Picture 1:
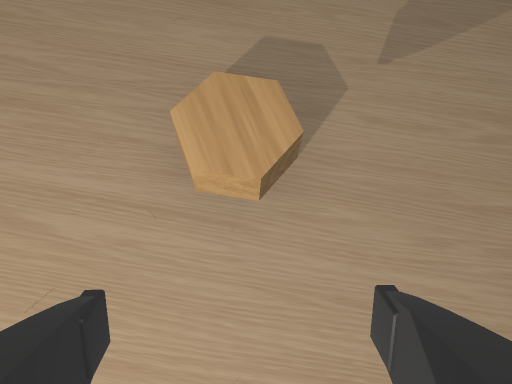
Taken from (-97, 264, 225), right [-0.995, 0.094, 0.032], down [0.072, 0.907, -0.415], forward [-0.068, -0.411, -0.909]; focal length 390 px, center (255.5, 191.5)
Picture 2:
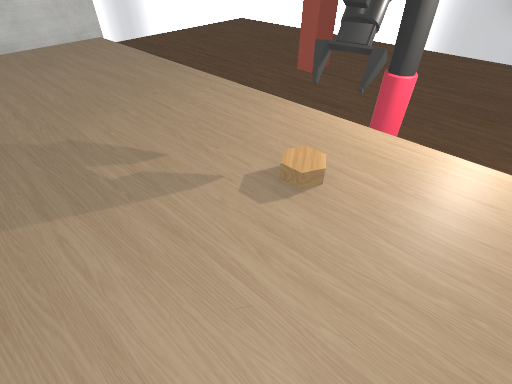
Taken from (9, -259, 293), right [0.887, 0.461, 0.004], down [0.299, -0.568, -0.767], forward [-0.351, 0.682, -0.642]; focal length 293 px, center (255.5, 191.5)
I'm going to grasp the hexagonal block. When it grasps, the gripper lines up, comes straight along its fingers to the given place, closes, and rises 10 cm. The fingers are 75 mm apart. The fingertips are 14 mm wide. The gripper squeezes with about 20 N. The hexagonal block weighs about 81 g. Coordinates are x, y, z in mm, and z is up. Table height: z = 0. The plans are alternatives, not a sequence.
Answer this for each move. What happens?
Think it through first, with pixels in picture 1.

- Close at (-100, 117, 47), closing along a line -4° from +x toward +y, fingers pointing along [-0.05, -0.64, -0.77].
Open fingertips: (160, 86) and (291, 87)
Their height above the table: 47 mm
Way in: clear.
Between the pads: nothing. They close 14 mm short of it.
Answer: The fingers miss it, and close on air.

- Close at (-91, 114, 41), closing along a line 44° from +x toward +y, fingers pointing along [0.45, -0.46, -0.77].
Open fingertips: (165, 131) and (252, 55)
Their height above the table: 41 mm
Way in: clear.
Between the pads: nothing. They close 6 mm short of it.
Answer: The fingers miss it, and close on air.
